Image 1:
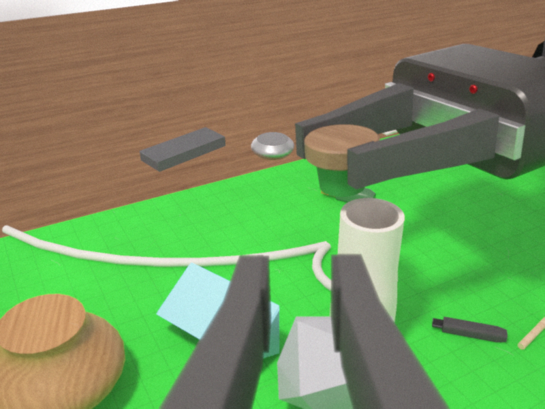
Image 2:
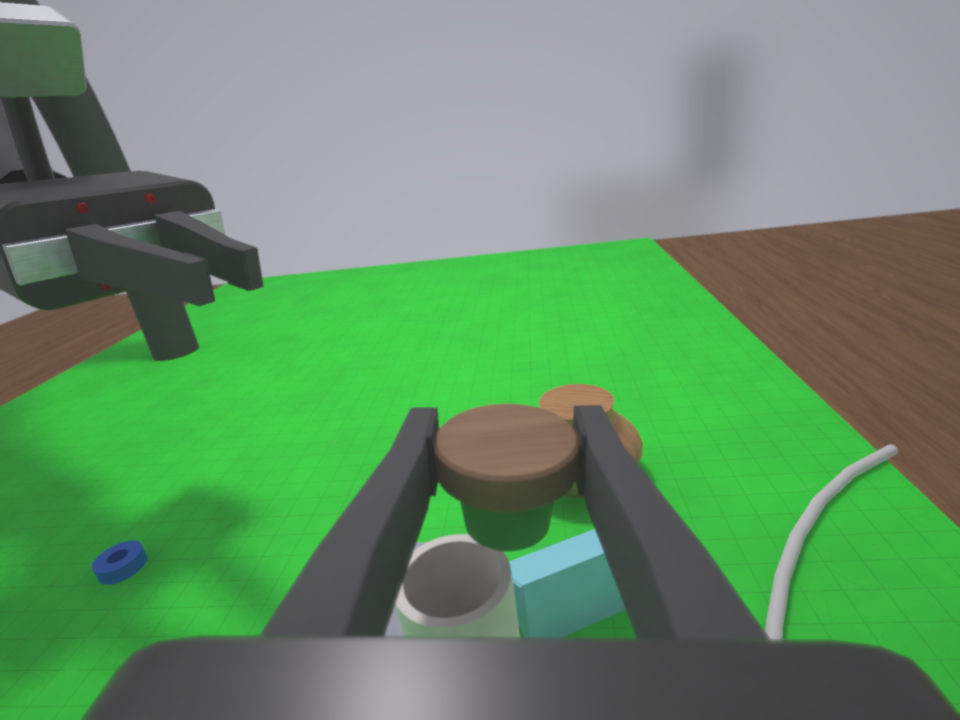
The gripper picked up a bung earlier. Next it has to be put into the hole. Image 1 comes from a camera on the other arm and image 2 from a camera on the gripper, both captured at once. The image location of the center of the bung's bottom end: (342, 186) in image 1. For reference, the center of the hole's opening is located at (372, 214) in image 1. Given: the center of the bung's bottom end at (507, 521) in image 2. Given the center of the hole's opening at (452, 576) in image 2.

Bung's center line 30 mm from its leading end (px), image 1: (341, 138)
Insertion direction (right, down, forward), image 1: [0.01, 0.85, 0.53]
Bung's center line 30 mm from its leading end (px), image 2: (505, 436)
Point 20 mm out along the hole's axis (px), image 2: (442, 524)
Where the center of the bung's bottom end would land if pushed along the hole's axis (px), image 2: (511, 551)
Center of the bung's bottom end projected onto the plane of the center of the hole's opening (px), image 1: (341, 204)

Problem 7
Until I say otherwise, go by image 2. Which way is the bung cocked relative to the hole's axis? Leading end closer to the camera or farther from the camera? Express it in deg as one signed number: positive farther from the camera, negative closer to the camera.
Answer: 0

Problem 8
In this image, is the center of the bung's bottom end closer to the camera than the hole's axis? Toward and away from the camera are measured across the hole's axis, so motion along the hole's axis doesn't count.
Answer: No

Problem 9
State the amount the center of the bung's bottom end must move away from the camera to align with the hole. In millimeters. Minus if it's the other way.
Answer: -6

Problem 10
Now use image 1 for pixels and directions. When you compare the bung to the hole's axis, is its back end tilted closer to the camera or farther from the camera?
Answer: Farther

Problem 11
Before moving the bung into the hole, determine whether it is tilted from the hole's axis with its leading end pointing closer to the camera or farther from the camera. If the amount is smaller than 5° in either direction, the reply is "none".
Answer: none
